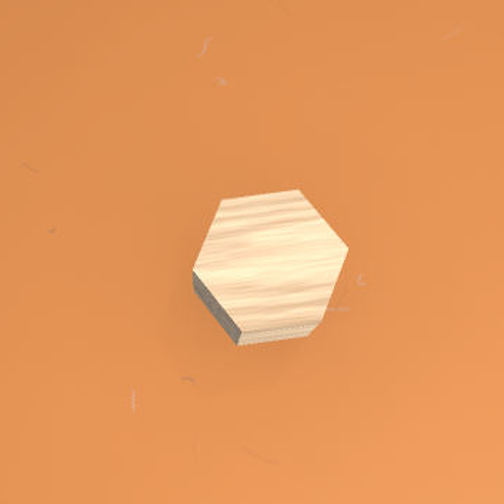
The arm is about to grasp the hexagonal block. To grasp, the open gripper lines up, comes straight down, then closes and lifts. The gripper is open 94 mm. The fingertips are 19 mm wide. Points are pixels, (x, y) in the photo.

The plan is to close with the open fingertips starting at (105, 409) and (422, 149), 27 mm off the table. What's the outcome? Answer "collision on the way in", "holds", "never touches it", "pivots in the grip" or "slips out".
never touches it
